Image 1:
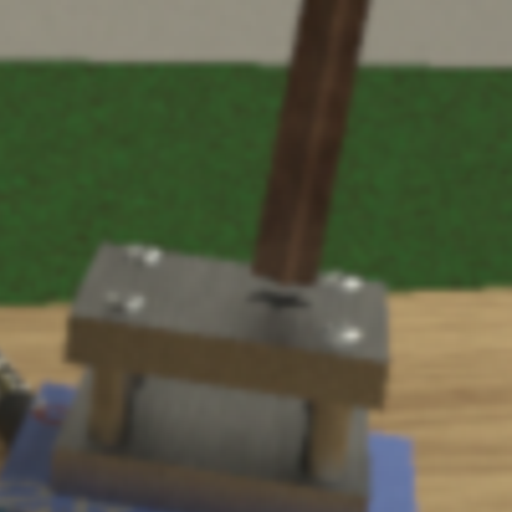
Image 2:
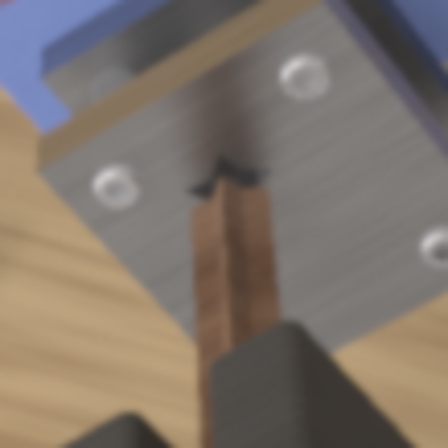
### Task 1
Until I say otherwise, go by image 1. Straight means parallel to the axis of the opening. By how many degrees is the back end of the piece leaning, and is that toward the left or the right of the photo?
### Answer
2.9°, toward the right.

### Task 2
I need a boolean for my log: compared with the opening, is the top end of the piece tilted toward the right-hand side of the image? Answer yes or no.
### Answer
yes

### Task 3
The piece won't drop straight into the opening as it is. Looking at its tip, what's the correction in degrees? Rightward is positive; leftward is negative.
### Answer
+2.9°
